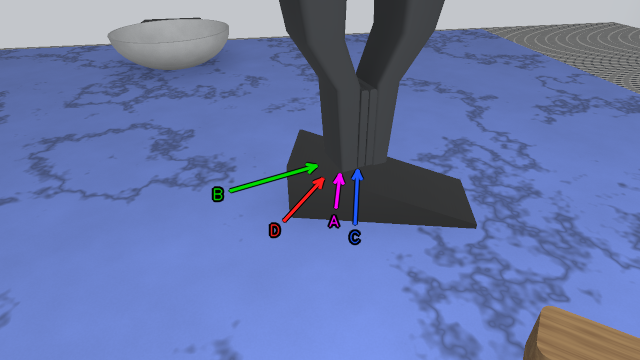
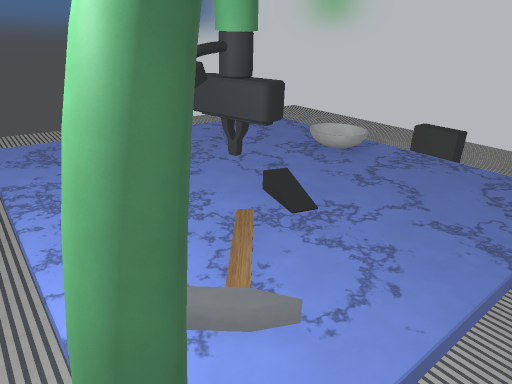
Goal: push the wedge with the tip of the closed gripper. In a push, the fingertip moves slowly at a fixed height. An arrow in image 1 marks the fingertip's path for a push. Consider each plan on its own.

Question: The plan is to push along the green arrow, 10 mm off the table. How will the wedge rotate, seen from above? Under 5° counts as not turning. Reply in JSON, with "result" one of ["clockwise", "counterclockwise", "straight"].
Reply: {"result": "clockwise"}

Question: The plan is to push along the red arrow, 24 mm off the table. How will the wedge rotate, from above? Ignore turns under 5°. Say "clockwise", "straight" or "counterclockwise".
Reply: clockwise

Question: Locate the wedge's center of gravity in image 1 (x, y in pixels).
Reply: (356, 182)
